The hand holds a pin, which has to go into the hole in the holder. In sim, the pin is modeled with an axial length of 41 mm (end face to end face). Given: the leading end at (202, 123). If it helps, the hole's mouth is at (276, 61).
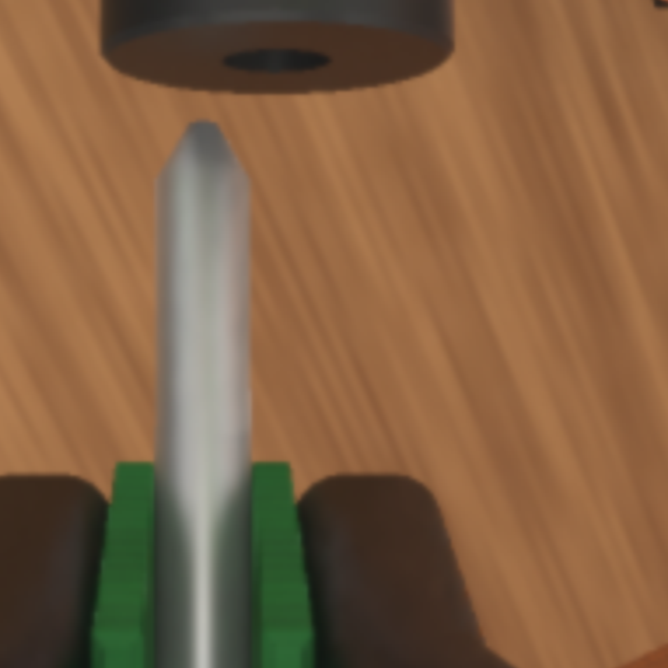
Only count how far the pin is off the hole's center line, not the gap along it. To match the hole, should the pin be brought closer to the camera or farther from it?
Closer
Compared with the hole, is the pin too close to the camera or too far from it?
Too far
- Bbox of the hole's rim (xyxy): [221, 48, 331, 72]
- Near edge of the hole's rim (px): (277, 48)
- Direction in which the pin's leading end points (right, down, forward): [0.00, -0.99, 0.14]
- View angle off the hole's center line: 77.6°
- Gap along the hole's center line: 2.3 mm
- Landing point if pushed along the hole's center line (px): (202, 76)
